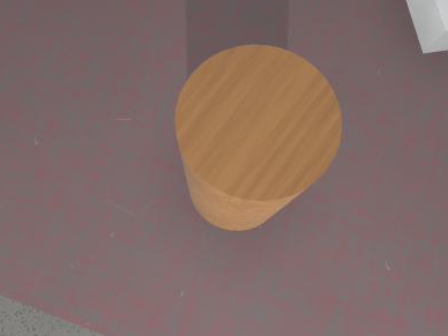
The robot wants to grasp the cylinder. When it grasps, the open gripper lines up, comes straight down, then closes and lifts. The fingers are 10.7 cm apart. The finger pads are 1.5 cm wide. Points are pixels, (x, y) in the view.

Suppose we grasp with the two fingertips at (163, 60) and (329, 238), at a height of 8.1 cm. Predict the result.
It's held firmly, and lifts cleanly.
